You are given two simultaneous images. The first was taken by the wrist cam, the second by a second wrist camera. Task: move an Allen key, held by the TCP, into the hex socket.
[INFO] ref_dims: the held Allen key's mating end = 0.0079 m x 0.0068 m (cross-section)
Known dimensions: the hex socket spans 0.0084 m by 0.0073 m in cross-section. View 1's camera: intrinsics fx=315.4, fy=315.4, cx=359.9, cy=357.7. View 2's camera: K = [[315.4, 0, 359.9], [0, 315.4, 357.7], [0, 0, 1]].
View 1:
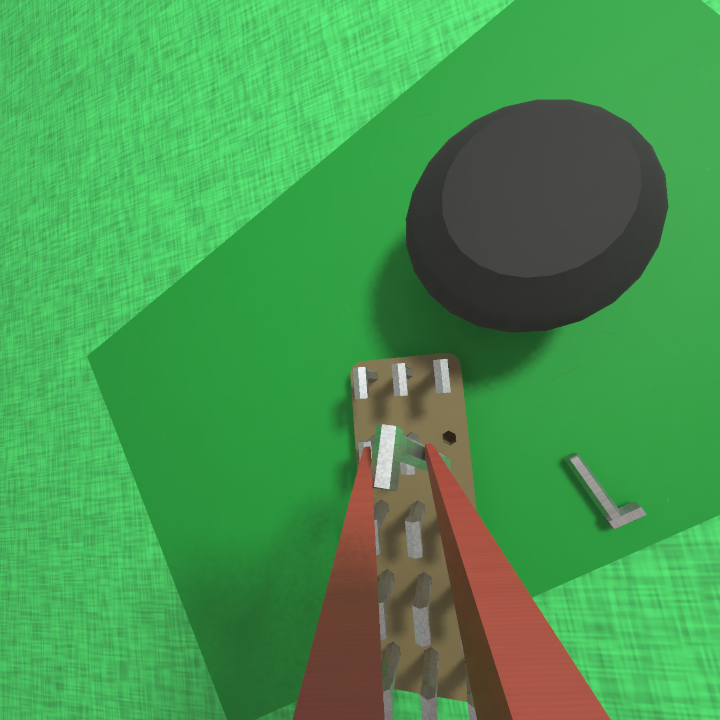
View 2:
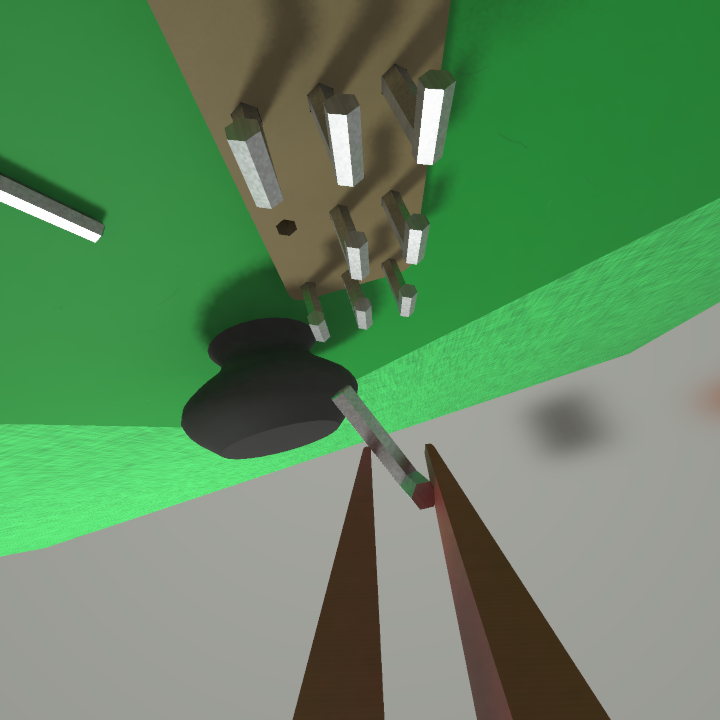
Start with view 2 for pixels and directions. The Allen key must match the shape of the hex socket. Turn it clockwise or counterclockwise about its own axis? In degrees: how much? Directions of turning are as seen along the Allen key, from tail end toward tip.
3° counterclockwise
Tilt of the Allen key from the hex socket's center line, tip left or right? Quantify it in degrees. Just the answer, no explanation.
22° left
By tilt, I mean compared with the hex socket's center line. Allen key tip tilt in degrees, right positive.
-22
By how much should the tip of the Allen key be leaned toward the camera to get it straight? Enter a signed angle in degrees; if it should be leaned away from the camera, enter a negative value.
-23°
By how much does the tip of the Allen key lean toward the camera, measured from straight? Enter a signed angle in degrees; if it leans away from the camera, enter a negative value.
23°
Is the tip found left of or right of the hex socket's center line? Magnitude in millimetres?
2 mm right
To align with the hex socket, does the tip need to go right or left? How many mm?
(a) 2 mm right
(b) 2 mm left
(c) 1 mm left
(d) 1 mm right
b
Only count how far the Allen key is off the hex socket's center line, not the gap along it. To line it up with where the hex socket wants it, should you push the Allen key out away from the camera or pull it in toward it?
Pull in
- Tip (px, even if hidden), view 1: [441, 465]
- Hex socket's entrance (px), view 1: [449, 437]
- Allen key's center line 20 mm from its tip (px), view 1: [414, 453]
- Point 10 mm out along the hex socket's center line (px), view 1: [449, 440]
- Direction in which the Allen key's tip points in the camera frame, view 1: [0.60, 0.42, 0.68]
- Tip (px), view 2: [339, 391]
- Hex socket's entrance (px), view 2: [286, 227]
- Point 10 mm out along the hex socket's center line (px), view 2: [292, 247]
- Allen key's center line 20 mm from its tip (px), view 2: [380, 442]
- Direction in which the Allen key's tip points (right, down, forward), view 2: [-0.61, -0.79, -0.05]
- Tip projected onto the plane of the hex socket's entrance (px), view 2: [293, 228]
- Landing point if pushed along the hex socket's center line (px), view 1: [444, 435]
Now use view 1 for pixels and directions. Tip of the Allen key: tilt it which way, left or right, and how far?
23° to the left
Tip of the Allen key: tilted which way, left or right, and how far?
23° to the right
